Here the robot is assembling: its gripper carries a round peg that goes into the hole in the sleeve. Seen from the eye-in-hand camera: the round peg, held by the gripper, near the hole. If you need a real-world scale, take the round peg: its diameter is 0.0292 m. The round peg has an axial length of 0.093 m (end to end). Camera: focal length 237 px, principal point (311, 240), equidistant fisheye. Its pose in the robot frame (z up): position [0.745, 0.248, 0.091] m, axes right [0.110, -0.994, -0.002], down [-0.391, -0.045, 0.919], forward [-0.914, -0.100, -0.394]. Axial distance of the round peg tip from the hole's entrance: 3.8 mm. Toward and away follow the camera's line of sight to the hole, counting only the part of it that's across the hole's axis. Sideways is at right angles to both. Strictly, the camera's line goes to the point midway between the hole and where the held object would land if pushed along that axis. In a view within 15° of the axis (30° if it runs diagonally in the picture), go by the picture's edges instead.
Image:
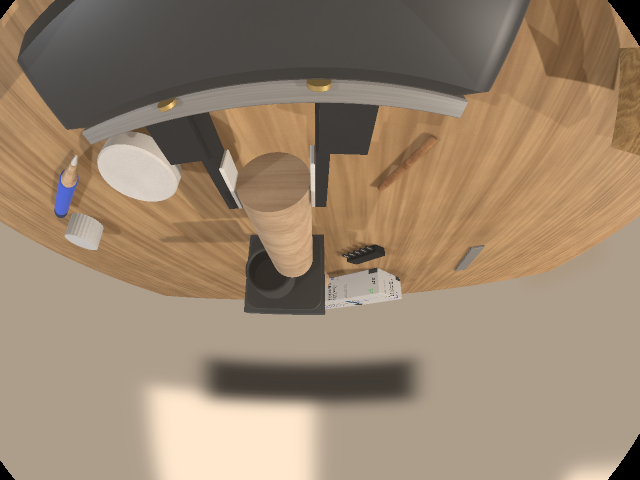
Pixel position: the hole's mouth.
(268, 268)

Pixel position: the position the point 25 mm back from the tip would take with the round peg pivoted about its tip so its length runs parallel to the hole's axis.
(289, 245)

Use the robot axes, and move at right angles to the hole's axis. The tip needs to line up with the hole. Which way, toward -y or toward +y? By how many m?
0.0183 m +y

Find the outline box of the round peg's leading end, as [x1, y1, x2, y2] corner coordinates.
[273, 239, 312, 277]

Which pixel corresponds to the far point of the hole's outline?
(261, 251)

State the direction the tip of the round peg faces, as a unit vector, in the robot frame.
[-0.99, -0.12, 0.00]

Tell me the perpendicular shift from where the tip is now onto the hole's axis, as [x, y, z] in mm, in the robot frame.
[-2.3, 18.3, 7.3]

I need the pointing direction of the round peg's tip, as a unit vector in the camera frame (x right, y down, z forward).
[0.01, 0.39, 0.92]

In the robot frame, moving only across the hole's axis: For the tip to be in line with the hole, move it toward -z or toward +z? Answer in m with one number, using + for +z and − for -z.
0.0073

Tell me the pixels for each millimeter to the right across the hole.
1.3

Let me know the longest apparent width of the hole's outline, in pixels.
41

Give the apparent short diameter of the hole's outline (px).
39

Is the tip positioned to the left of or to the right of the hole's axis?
right

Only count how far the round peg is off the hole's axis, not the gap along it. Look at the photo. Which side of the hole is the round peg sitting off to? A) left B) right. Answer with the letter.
B

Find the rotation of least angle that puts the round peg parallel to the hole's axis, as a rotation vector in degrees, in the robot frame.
[0, 0, 0]

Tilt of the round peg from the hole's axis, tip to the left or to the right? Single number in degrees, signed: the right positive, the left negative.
0.0

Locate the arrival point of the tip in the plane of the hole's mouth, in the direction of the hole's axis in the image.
(293, 259)

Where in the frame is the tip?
(292, 258)

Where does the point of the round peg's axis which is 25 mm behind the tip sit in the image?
(289, 245)

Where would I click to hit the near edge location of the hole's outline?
(276, 287)
